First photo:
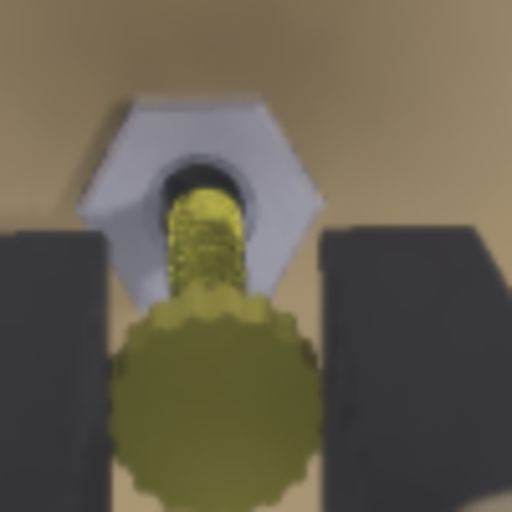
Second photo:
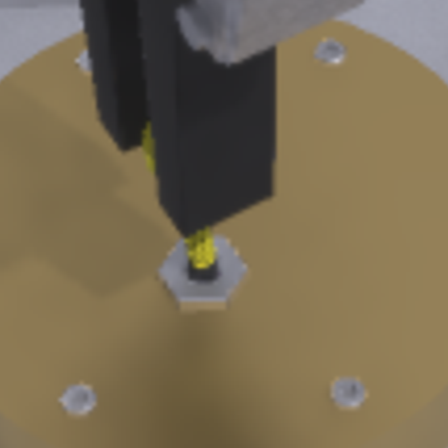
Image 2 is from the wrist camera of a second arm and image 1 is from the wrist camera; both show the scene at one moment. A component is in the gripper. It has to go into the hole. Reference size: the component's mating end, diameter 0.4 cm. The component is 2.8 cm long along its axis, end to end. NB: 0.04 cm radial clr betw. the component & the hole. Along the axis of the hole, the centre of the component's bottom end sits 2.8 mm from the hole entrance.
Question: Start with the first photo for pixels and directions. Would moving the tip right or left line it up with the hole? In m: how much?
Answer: 0.0002 m left

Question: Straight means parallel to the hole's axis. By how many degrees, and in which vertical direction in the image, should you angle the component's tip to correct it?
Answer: 5° down

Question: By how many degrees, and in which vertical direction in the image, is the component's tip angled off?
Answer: 5° up
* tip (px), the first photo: (204, 224)
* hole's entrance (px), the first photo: (200, 210)
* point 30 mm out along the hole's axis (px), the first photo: (199, 363)
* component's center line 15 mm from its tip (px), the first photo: (210, 320)
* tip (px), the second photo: (202, 256)
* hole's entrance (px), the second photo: (202, 267)
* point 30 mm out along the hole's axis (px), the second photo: (192, 129)
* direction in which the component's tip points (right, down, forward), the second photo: [0.12, 0.50, 0.85]
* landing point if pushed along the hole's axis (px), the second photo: (202, 268)
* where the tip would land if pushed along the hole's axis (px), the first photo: (204, 212)

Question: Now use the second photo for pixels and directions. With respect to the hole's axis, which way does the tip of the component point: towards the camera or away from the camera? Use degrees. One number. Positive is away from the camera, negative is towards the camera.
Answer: 3

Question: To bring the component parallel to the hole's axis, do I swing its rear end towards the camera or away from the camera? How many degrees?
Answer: 3 deg away
